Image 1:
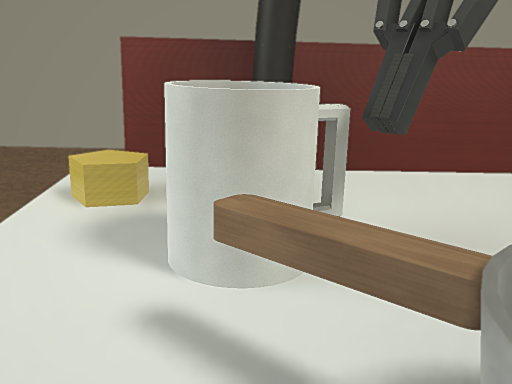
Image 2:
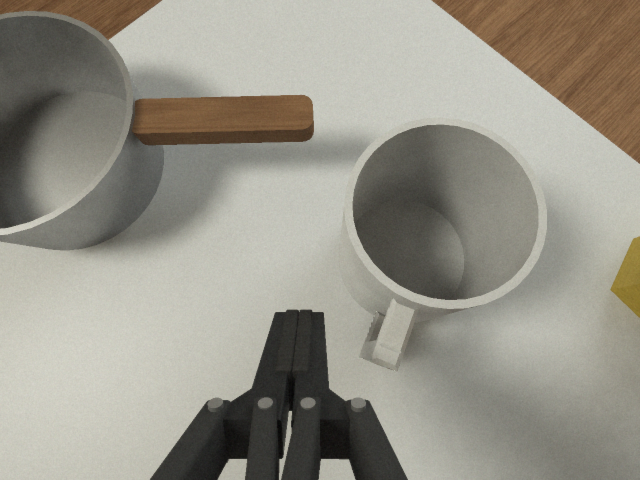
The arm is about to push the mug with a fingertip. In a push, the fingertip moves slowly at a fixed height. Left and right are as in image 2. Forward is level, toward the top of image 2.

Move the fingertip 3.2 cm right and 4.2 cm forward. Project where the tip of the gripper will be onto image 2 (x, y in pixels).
[368, 236]

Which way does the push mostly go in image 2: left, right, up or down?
up

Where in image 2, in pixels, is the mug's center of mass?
[412, 251]

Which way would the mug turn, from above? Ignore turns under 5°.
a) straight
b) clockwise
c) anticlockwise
b
